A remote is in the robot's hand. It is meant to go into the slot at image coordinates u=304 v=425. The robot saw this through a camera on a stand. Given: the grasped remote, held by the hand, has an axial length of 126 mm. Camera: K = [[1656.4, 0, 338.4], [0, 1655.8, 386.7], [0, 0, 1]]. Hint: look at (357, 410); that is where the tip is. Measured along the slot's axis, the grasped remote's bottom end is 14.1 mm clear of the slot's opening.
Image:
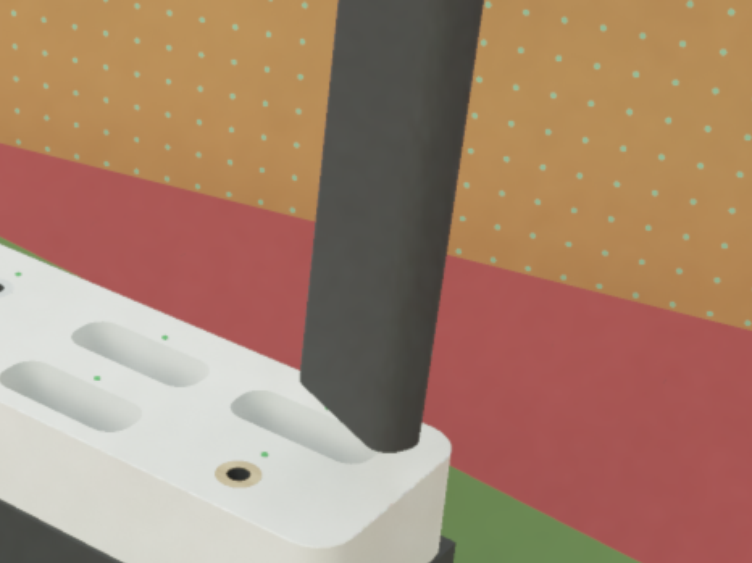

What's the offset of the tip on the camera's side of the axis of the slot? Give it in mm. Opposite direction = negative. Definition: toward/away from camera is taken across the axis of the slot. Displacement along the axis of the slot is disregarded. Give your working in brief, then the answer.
Tip at (357, 410), slot at (304, 425)
Gap along the axis ≈ 14.1 mm
Pushed straight in, it lands at (353, 458)
Its miss has a component of 28.9 px toward the camera
Scale that way ≈ 2.24 px/mm
Offset = 28.9 / 2.24 = 12.9 mm
So: 12.9
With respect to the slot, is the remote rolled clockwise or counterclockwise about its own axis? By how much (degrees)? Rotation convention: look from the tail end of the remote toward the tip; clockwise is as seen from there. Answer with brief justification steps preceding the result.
Across its tip, its midline runs from (334, 415) to (380, 405)
Matched to the slot, that would run from (342, 420) to (372, 400)
So it's rolled about 25° clockwise
So: clockwise, 25 degrees
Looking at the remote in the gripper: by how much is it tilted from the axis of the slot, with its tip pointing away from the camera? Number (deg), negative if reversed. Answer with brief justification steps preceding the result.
If it were straight, the remote would be seen about 57° from end-on
It's seen about 60° from end-on
Its tail end leans 60 - 57 = 3° away from the camera, so its tip points toward the camera
So: -3
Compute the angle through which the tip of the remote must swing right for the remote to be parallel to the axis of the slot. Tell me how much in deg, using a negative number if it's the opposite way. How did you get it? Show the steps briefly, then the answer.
Tip at (357, 410)
50 mm back along its center line: (381, 220)
If it were straight, that would be at (374, 224)
The difference has a component of 6.9 px right
At about 4.43 px/mm, that's 6.9 / 4.43 = 1.6 mm
Its tail end leans asin(1.6 / 50) = 2° that way, so its tip points left
So: 2
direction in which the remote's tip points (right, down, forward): [-0.10, 0.86, 0.49]
